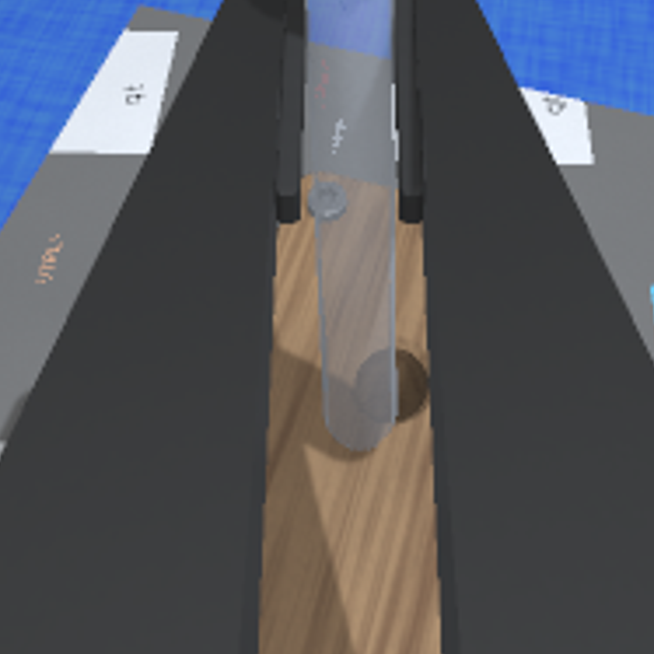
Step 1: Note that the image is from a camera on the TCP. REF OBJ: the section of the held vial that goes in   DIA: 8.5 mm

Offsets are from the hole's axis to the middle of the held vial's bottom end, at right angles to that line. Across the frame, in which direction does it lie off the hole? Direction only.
left
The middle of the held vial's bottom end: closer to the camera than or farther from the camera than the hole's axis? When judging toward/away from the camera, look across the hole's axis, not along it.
Closer
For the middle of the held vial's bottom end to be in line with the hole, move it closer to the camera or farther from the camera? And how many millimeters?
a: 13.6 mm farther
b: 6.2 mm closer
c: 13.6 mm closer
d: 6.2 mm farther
d
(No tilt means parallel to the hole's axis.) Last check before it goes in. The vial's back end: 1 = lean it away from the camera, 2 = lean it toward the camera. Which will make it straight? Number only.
1
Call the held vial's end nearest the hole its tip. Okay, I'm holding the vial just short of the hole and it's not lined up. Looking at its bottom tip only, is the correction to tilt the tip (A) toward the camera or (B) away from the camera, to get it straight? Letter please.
A
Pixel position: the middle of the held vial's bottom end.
(360, 414)
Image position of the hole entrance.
(391, 378)
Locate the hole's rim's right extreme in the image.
(428, 377)
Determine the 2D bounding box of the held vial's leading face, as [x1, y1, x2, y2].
[327, 380, 392, 450]
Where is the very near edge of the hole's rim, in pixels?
(393, 416)
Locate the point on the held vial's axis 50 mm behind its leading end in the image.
(352, 114)
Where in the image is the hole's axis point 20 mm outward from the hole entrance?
(388, 260)
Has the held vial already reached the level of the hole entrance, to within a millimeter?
No
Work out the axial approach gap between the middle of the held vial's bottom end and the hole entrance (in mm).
3.1 mm
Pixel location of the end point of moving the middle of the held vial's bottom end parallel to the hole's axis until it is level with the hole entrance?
(360, 432)
